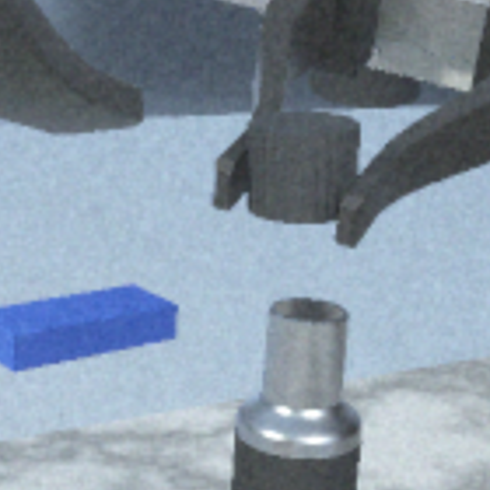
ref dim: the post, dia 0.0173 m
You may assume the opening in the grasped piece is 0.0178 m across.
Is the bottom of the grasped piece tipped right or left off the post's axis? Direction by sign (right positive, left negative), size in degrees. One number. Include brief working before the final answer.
Bottom at (302, 209)
10 mm back along its center line: (303, 161)
If it were straight, that would be at (306, 160)
The difference has a component of 3.3 px left
At about 4.97 px/mm, that's 3.3 / 4.97 = 0.7 mm
Its tail end leans asin(0.7 / 10) = 4° that way, so its bottom points right
Answer: 4
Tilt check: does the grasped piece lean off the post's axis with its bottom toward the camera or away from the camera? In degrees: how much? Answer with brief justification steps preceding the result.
If it were straight, the grasped piece would be seen about 76° from end-on
It's seen about 74° from end-on
Its tail end leans 76 - 74 = 2° toward the camera, so its bottom points away from the camera
Answer: Away, 2°
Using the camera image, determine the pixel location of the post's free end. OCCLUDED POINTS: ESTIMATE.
(309, 310)
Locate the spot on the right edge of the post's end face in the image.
(349, 313)
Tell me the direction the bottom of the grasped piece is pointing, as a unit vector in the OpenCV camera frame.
[-0.01, 0.94, 0.34]
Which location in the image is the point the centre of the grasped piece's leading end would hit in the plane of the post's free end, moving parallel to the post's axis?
(293, 314)
